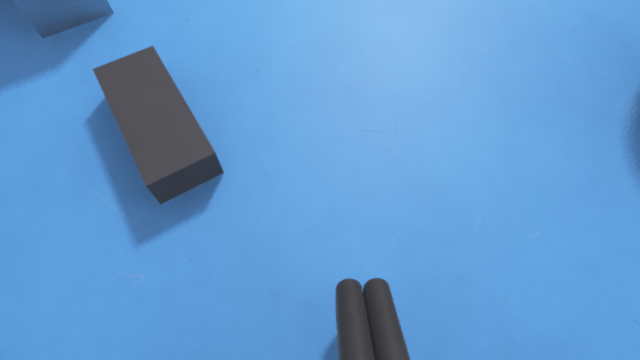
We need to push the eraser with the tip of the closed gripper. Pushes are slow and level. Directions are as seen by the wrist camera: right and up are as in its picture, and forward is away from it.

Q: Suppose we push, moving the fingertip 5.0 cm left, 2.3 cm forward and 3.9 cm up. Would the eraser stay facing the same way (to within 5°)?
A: Yes.

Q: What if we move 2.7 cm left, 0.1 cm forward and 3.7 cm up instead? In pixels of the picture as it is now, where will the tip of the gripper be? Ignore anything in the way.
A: (263, 162)
